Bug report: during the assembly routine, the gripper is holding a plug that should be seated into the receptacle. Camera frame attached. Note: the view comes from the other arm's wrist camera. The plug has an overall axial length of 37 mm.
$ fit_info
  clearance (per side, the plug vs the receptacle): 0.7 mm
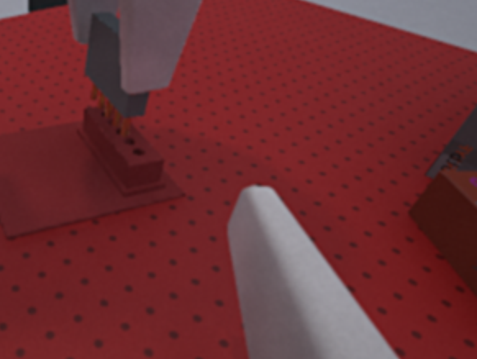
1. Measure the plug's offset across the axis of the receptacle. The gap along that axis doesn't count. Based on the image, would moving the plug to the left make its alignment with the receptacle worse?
Yes
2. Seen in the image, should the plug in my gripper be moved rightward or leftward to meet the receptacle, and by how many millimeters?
Rightward, 7 mm
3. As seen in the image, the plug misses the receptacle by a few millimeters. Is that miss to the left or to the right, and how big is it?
To the left, 7 mm
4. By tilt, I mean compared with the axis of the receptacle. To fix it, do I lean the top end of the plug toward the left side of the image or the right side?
Left side
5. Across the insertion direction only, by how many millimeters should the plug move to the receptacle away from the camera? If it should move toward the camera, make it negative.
-7 mm
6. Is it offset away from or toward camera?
Away
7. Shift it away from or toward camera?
Toward
